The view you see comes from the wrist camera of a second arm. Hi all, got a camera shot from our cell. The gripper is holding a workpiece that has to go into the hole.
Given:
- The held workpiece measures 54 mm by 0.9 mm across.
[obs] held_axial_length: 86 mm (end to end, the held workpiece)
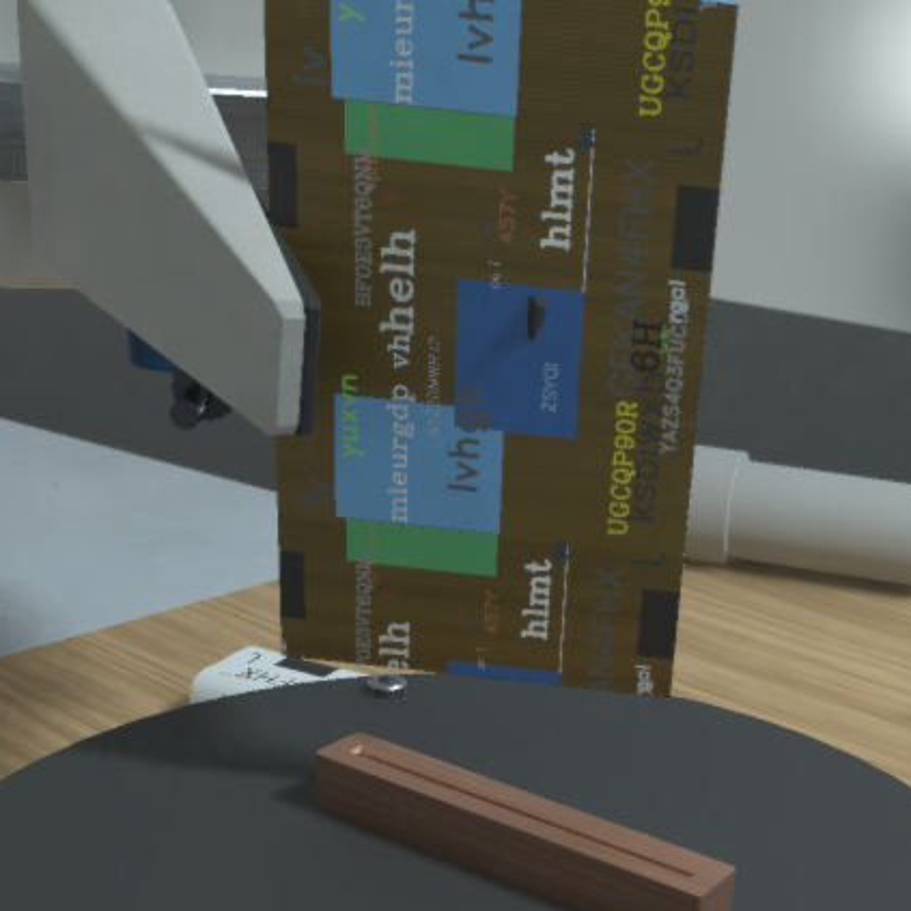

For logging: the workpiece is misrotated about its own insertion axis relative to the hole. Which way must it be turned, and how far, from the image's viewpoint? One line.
clockwise 27 degrees

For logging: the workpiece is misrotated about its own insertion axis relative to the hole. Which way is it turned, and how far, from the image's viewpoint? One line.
counterclockwise 27 degrees

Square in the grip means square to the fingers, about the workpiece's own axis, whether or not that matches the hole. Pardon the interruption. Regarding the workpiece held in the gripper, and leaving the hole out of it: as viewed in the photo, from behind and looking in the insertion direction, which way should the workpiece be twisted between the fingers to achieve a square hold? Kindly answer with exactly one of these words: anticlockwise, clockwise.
anticlockwise

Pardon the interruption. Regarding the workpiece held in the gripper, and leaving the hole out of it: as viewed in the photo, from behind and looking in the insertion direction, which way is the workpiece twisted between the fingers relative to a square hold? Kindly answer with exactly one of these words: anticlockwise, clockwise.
clockwise

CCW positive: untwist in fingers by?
+32°

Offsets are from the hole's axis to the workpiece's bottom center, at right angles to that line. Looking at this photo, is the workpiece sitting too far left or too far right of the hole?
It's sitting too far left.

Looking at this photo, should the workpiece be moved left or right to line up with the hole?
It should be moved right.

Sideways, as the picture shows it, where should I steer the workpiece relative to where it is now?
Further right

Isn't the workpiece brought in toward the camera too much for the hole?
No
